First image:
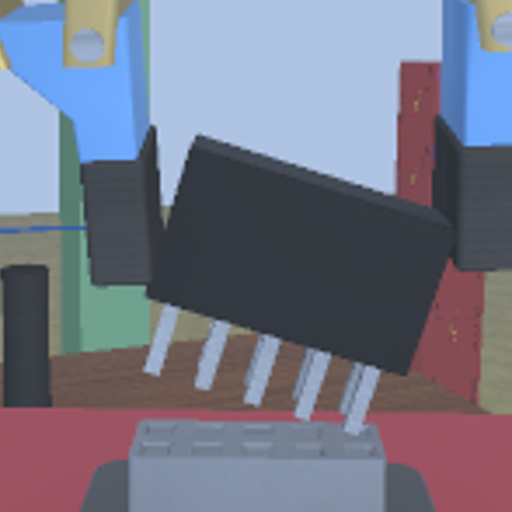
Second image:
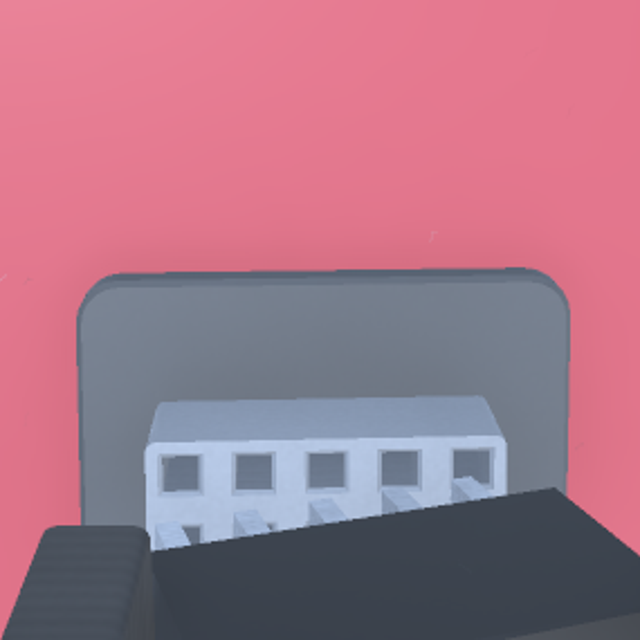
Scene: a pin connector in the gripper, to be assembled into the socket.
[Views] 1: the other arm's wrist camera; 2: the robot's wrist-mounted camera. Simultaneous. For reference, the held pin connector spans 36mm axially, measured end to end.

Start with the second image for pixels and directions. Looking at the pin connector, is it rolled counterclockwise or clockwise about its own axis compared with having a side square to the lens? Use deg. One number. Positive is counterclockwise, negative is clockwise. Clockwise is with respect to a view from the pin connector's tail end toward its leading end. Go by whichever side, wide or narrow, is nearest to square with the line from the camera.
-33.2
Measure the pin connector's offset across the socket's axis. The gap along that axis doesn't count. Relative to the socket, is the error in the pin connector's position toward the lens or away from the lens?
Away from the lens
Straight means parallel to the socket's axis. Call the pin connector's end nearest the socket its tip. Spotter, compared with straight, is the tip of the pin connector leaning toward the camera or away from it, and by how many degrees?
Toward the camera, 1.7°
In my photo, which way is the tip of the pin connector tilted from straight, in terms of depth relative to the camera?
Toward the camera
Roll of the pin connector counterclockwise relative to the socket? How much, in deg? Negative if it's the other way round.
0.0
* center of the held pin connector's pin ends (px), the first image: (251, 392)
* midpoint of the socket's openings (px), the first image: (257, 439)
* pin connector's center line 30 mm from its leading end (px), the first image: (310, 214)
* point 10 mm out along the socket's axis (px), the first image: (258, 379)
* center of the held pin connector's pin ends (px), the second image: (319, 547)
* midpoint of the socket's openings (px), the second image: (327, 507)
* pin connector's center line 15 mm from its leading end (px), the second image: (371, 617)
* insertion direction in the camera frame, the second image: [-0.06, -0.11, 0.99]
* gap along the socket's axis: 8 mm
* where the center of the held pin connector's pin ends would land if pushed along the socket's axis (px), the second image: (317, 513)
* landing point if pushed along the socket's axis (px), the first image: (251, 440)
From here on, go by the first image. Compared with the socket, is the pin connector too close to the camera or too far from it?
Too close
